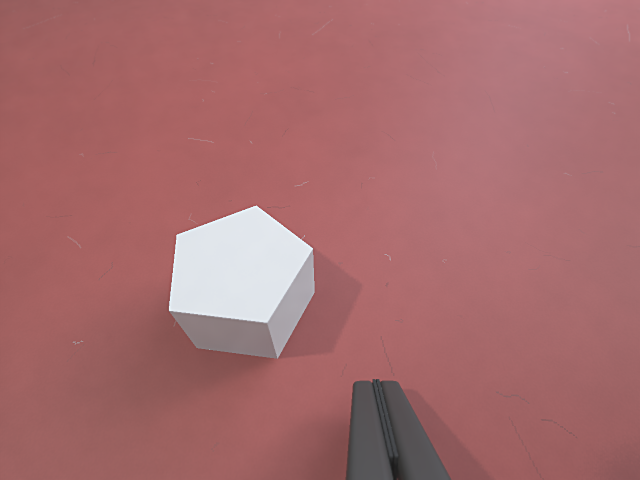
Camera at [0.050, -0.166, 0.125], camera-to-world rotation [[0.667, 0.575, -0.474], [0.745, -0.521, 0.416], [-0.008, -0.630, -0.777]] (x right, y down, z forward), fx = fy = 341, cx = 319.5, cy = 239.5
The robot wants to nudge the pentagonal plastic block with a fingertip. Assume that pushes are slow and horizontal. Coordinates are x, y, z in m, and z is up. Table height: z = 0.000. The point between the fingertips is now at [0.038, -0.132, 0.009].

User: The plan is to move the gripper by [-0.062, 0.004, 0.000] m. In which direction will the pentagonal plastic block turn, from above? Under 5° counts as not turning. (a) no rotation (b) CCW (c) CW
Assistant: b

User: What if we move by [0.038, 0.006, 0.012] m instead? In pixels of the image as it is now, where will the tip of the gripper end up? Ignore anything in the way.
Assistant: [509, 475]

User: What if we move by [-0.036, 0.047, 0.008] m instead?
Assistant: [389, 233]
